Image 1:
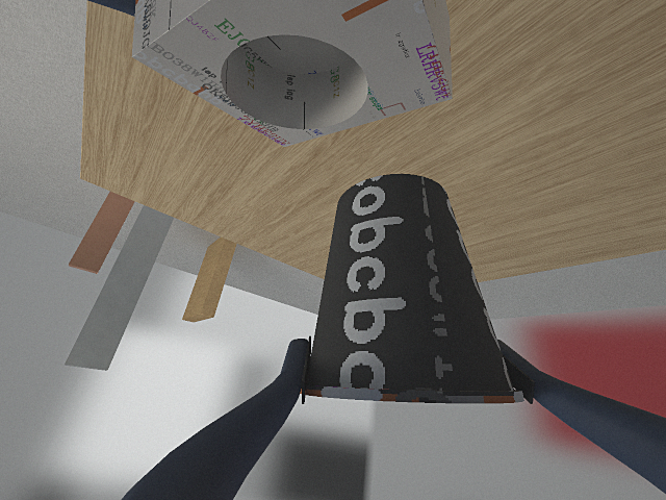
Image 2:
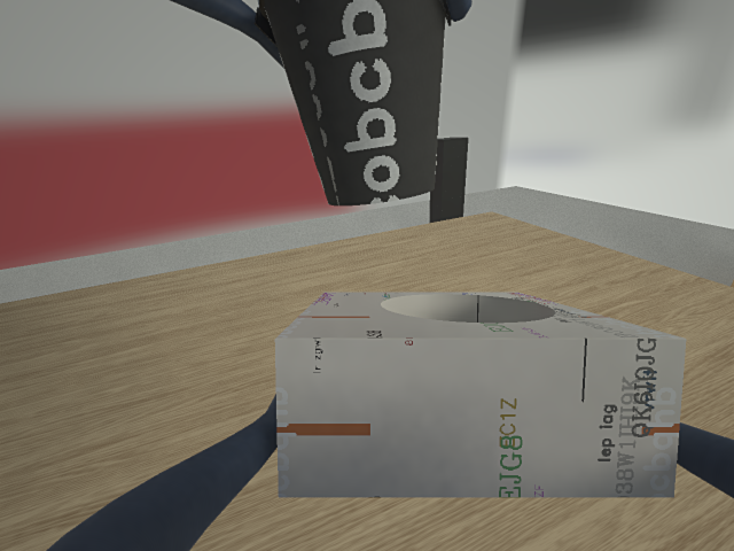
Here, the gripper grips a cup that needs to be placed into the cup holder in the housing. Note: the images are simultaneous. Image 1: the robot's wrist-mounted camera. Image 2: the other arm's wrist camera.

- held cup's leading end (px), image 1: (390, 207)
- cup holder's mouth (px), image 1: (296, 93)
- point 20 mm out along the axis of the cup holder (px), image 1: (295, 153)
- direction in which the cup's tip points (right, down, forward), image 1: [0.02, -0.92, 0.40]
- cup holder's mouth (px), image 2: (461, 304)
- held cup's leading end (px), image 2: (380, 194)
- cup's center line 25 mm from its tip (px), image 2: (370, 116)
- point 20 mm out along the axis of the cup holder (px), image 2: (463, 232)
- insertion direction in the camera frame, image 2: [0.00, 1.00, 0.08]
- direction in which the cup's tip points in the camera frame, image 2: [0.14, 0.93, 0.35]
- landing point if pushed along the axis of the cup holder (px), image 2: (380, 293)
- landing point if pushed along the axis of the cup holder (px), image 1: (389, 112)
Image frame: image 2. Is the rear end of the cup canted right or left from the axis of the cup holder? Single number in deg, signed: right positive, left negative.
-6
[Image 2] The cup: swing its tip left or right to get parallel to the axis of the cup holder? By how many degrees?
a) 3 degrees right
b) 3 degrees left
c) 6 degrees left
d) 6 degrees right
c
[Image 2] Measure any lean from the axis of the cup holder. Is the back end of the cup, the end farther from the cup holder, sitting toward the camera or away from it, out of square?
Toward the camera
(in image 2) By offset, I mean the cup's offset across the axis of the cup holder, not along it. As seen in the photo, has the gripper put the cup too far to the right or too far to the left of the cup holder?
It has put it too far to the left.
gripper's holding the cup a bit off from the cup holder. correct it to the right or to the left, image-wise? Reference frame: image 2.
to the right
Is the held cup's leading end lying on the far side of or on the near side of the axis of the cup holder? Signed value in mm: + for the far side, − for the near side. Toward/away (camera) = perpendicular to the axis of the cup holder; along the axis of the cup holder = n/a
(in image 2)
22
